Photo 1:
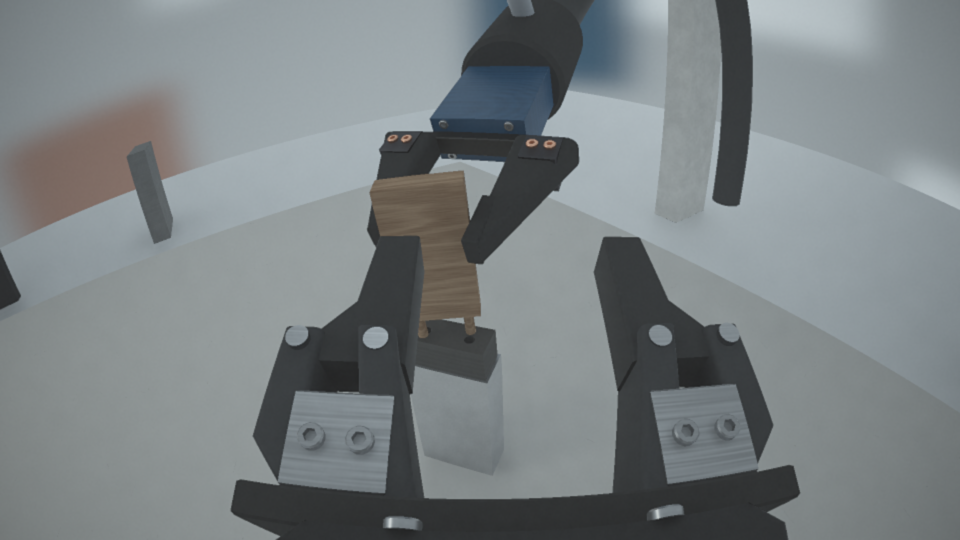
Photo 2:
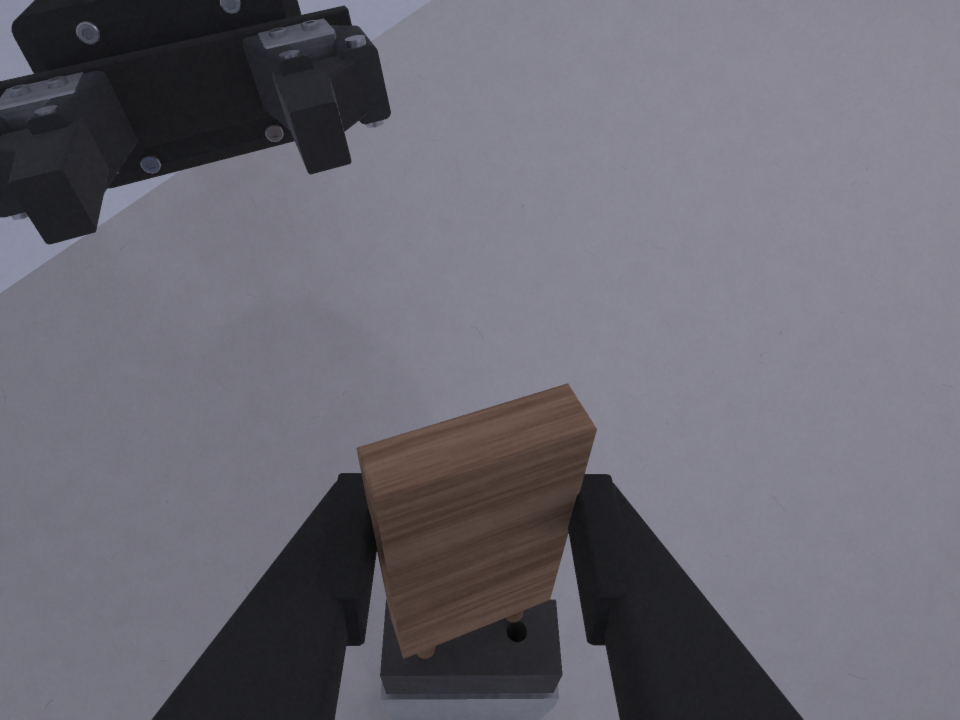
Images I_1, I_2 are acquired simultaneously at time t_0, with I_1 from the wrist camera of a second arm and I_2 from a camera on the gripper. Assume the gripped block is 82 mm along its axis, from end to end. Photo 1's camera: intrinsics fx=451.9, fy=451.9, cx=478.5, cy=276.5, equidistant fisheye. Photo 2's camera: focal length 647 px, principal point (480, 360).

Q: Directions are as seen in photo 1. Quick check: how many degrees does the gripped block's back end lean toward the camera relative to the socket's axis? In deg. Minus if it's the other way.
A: 2.5
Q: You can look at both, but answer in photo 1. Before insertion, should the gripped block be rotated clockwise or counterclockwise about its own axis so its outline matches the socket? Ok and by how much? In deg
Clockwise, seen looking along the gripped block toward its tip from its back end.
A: Clockwise, 21.2°
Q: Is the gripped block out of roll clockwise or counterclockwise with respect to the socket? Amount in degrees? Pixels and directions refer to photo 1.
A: Counterclockwise, 21.2°
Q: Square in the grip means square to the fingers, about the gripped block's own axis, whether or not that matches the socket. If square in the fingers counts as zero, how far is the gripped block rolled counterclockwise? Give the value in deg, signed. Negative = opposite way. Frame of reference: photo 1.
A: 21.2
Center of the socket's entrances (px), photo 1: (447, 335)
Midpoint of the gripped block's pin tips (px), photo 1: (447, 333)
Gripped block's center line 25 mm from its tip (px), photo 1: (439, 295)
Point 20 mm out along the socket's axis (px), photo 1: (441, 303)
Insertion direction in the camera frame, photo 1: [0.08, 0.80, 0.59]
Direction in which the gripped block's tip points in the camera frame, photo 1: [0.10, 0.78, 0.62]
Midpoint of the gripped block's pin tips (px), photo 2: (470, 630)
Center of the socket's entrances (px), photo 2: (469, 631)
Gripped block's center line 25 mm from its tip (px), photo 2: (471, 589)
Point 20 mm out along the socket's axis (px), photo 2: (471, 603)
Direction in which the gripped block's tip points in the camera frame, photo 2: [-0.03, 0.67, 0.74]
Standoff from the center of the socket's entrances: 1 mm
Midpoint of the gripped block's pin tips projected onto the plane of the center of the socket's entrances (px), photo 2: (469, 631)
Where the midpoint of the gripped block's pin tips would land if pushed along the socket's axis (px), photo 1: (447, 335)
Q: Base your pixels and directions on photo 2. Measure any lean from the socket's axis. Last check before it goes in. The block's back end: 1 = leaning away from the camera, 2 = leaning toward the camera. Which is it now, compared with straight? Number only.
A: 1
